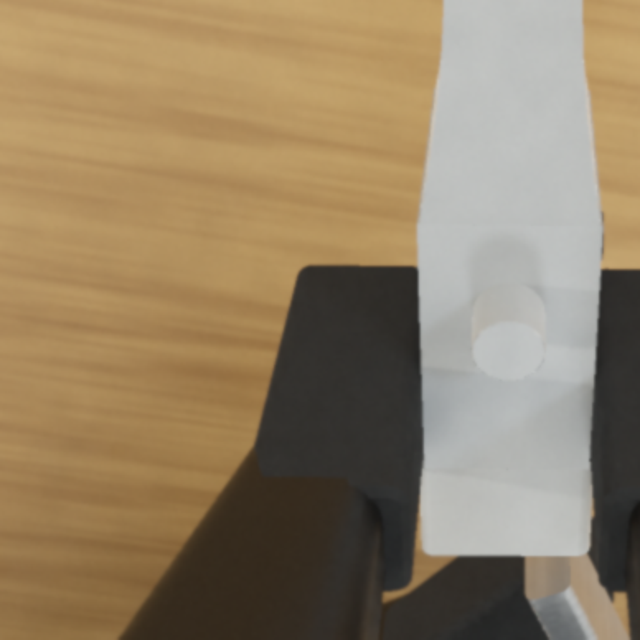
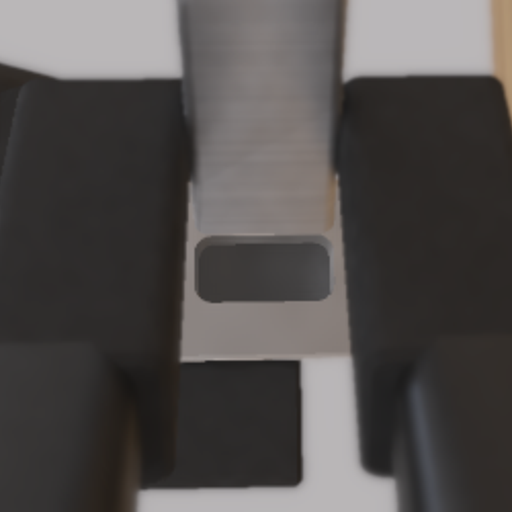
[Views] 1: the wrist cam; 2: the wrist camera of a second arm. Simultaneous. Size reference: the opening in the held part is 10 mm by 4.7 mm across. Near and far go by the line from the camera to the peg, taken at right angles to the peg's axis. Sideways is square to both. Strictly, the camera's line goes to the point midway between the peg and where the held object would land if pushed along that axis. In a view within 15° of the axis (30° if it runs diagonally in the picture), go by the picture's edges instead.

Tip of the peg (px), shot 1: (547, 554)
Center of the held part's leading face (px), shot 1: (506, 476)
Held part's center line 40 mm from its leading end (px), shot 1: (513, 14)
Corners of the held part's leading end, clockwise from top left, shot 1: (434, 404), (580, 406), (589, 558), (421, 557)
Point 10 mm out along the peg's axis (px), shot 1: (504, 472)
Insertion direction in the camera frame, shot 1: [0.34, 0.78, 0.52]
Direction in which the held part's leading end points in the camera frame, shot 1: [-0.03, 0.84, 0.54]
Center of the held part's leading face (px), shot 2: (264, 268)
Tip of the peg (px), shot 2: (264, 206)
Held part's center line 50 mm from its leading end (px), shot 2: (265, 298)
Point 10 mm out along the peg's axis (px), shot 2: (265, 271)
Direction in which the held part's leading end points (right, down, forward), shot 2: [0.03, -0.20, -0.98]
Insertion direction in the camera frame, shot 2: [0.02, -0.55, -0.83]
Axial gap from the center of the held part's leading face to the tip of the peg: 9.6 mm
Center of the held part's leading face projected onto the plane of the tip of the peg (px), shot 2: (263, 206)
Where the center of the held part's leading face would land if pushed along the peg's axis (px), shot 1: (547, 554)

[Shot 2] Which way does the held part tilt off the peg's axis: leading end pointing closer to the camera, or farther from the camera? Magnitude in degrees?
Closer, 22 degrees

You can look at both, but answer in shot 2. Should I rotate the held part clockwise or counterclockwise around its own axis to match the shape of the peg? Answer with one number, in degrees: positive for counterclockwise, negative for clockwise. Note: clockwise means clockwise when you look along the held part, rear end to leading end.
0

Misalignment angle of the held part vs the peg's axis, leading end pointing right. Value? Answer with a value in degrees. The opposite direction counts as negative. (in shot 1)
-21
